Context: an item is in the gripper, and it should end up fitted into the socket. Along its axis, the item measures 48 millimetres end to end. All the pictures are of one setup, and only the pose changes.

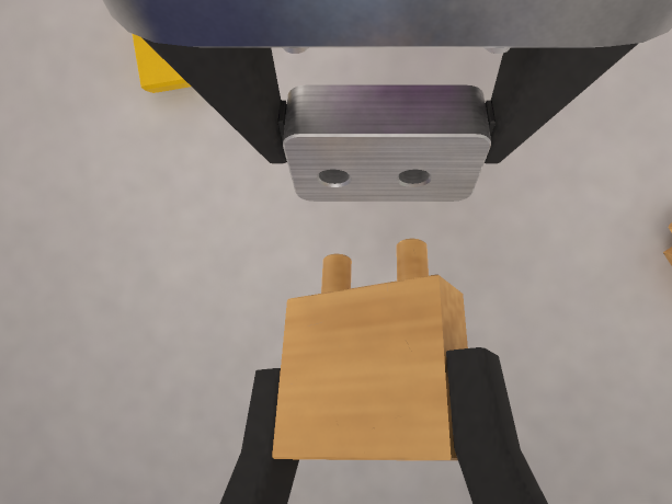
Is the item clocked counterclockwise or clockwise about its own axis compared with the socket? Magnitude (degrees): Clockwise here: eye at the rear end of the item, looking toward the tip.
29 deg counterclockwise
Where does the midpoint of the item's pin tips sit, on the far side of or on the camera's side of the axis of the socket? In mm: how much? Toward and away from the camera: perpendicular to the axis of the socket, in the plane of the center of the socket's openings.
4.1 mm to the far side
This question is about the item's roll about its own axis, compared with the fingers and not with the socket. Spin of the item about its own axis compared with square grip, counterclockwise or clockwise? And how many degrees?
0 deg
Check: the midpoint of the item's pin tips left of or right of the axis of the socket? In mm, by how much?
0.4 mm left
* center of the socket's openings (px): [374, 178]
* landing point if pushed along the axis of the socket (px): [372, 185]

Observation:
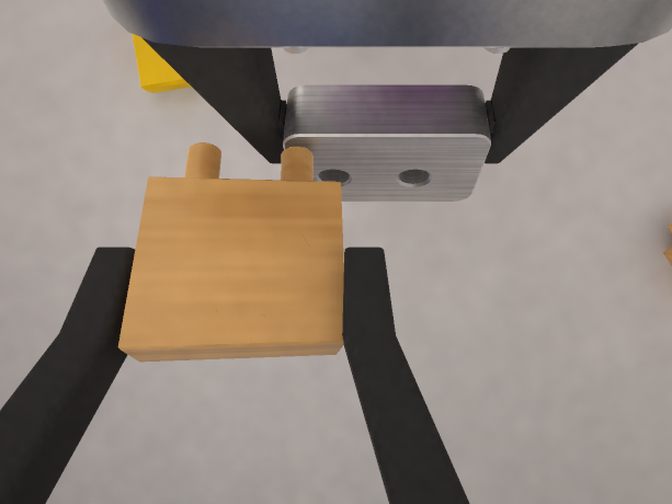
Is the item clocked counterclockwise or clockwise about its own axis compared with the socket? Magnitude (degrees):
10 deg clockwise
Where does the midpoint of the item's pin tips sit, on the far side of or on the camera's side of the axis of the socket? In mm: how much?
12.2 mm to the camera's side
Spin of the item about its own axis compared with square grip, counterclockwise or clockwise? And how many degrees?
10 deg clockwise
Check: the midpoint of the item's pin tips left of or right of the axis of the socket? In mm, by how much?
32.6 mm left
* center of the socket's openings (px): [374, 178]
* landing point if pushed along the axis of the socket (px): [252, 146]

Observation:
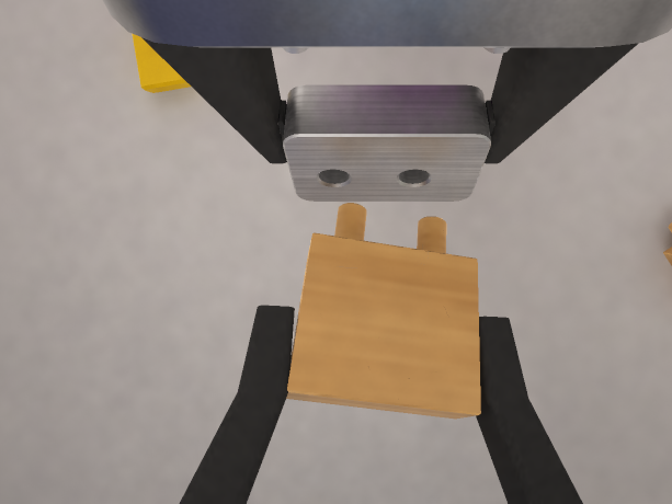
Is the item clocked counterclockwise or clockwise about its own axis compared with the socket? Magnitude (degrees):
10 deg clockwise
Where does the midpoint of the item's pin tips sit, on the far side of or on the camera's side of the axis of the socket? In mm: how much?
3.1 mm to the far side
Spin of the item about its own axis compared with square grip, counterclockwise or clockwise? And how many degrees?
0 deg
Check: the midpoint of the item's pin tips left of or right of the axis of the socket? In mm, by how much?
5.1 mm right
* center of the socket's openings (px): [374, 178]
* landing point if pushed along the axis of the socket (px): [391, 183]

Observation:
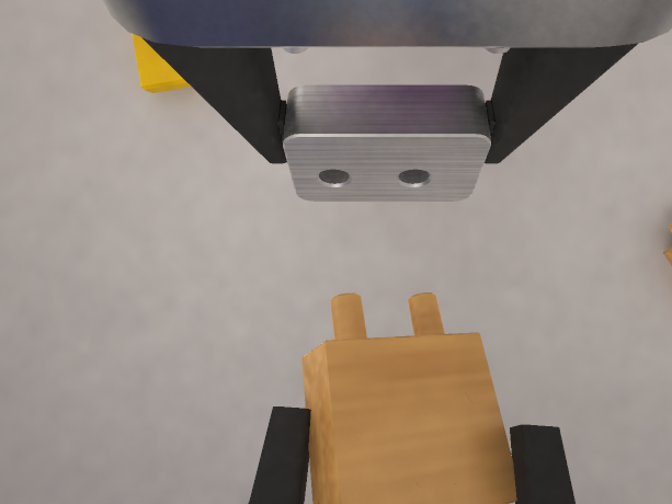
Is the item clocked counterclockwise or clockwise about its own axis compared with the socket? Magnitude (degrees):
25 deg clockwise
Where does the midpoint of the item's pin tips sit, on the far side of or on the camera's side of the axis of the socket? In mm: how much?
7.2 mm to the far side
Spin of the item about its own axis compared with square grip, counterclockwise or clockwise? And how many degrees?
25 deg clockwise
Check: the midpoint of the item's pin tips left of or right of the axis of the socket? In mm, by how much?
2.6 mm right
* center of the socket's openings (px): [374, 178]
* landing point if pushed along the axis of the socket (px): [383, 190]
